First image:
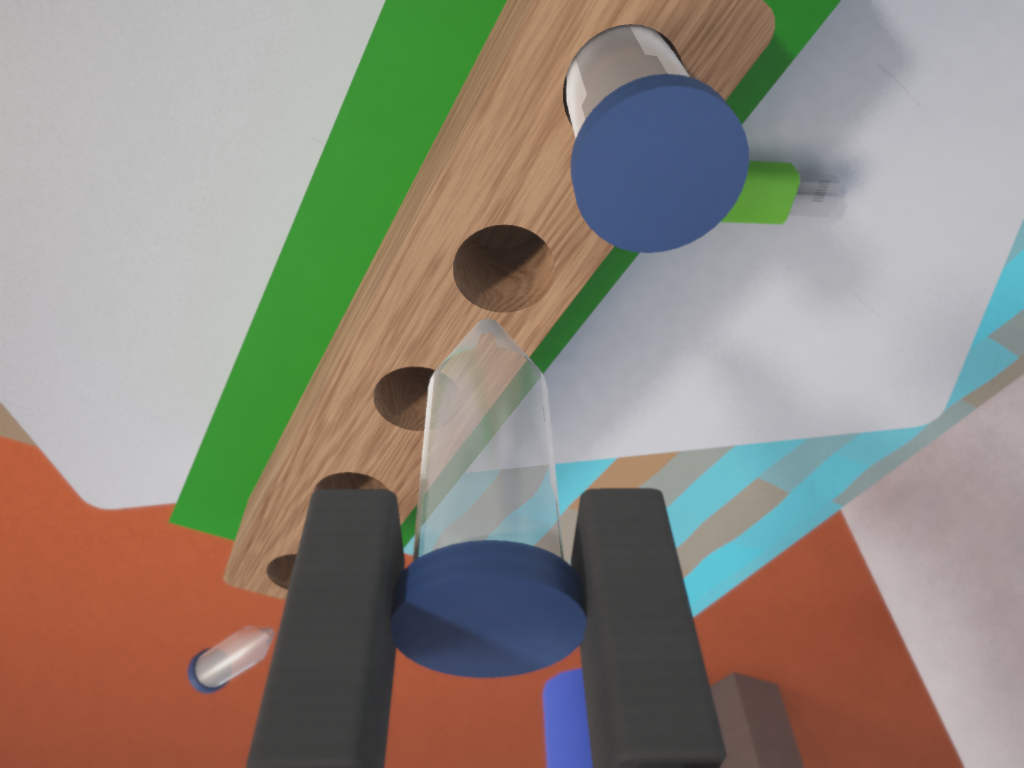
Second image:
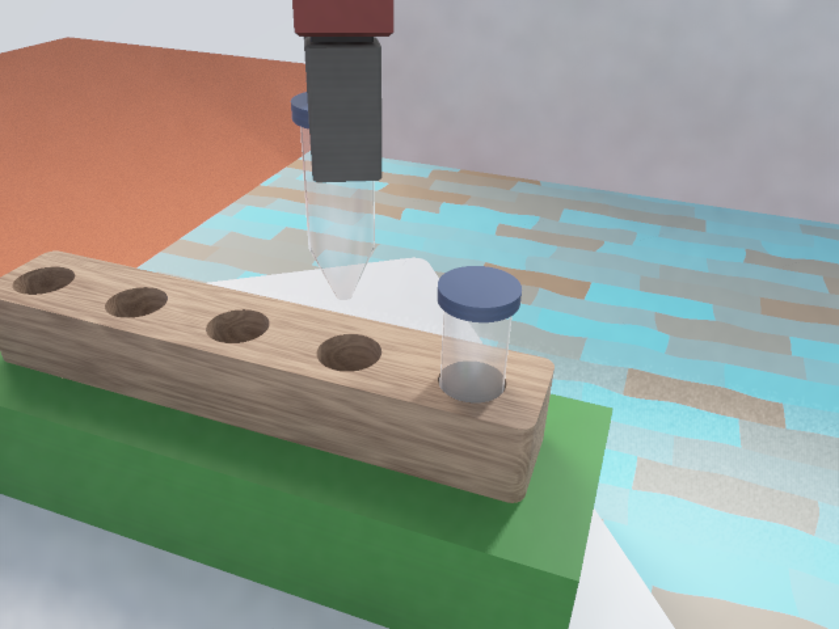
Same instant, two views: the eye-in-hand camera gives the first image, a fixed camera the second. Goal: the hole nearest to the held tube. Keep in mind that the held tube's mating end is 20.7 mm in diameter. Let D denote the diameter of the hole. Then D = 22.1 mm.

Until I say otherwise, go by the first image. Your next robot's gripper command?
Shift the held tube 3.5 mm right and 0.7 mm to the near side. Then push it straight in.
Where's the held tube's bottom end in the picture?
[487, 329]
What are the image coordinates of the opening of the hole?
[504, 270]
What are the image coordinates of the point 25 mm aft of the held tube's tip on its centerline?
[488, 419]
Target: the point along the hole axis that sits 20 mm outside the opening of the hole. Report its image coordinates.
[506, 326]
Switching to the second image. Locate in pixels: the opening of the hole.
[349, 352]
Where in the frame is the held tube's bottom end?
[344, 296]
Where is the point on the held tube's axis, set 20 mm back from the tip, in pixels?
[341, 241]
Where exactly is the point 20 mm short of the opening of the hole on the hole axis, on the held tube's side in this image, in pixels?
[347, 301]
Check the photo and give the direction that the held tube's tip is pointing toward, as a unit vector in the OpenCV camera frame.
[-0.03, 0.84, 0.54]
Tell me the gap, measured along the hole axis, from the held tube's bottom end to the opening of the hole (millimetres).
20.0
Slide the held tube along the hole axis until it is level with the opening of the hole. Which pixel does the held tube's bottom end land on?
[346, 346]
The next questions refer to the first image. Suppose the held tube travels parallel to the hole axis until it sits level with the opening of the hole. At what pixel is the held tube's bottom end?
[487, 273]
